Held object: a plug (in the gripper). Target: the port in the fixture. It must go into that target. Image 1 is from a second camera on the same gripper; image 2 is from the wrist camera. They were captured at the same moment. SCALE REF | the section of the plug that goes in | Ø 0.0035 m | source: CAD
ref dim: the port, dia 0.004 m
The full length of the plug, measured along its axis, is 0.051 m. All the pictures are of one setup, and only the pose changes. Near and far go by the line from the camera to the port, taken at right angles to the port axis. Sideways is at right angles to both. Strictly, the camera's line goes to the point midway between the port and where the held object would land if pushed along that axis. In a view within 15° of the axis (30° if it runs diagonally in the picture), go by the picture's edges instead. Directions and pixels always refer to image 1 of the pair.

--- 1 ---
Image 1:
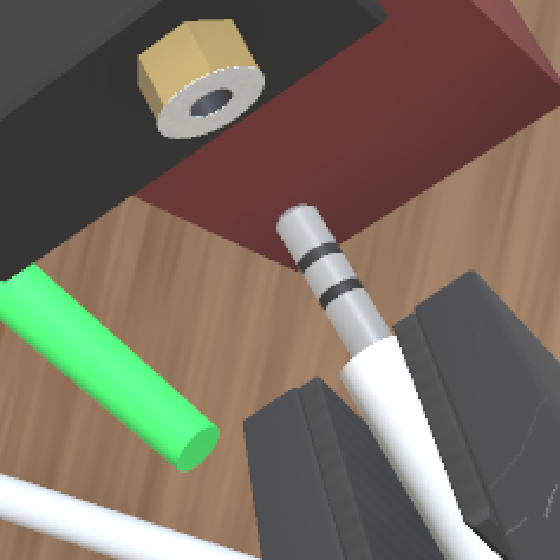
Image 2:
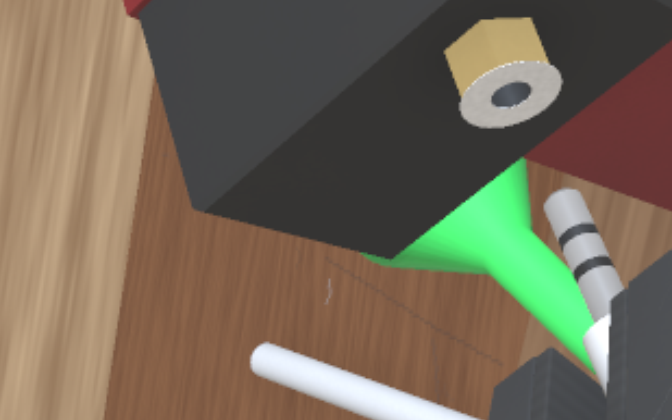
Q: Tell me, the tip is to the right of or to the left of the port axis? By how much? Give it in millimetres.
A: right, 1.7 mm

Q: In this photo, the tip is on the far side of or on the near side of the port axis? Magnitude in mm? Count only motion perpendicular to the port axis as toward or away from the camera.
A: near side, 3.3 mm

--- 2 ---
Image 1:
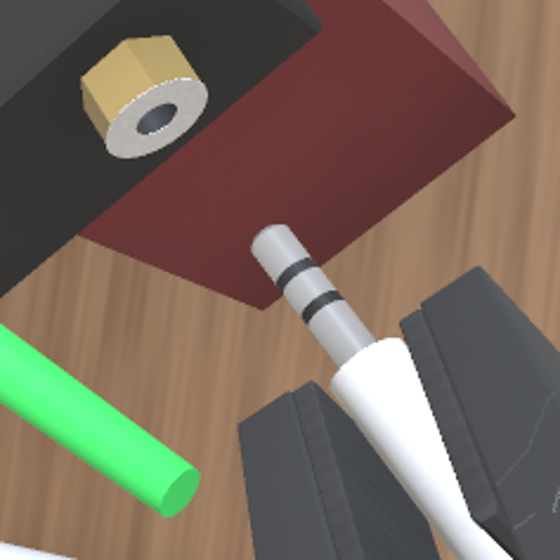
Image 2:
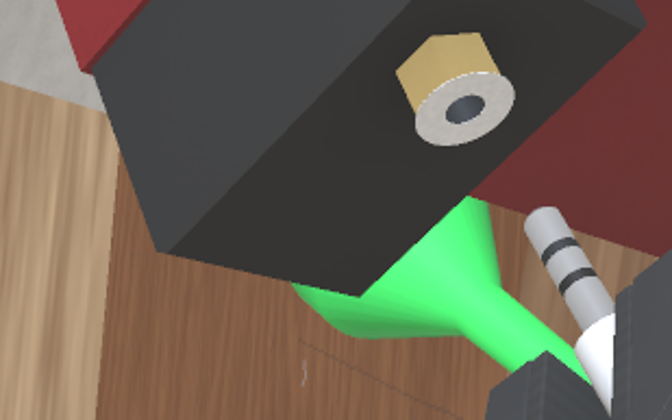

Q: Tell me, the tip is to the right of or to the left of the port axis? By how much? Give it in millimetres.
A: right, 2.3 mm

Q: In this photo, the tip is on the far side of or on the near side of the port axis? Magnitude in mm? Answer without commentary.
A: near side, 2.0 mm

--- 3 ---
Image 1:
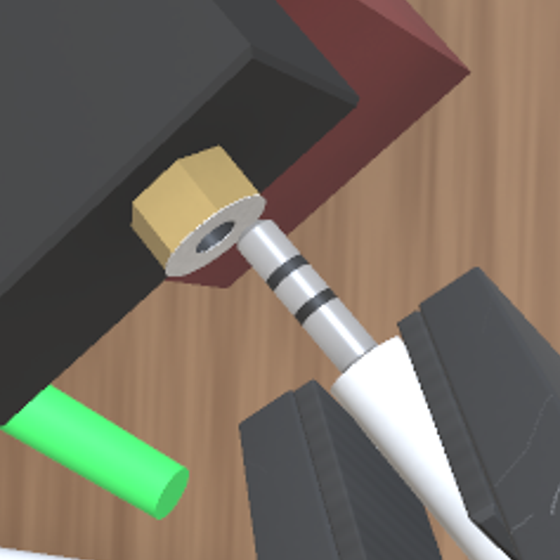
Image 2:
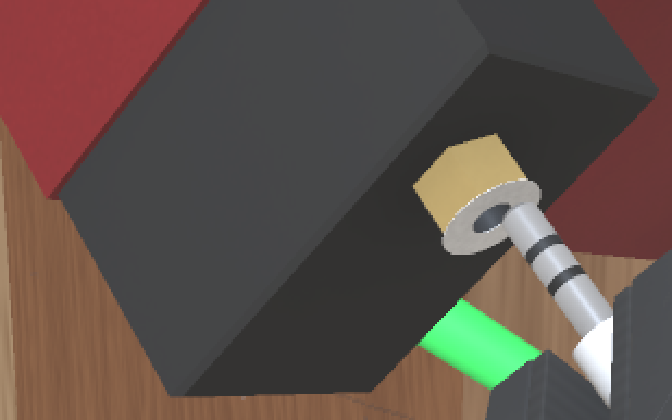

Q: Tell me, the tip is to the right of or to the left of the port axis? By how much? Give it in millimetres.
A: right, 2.5 mm

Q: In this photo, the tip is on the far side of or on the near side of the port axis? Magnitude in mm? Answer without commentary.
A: near side, 1.8 mm
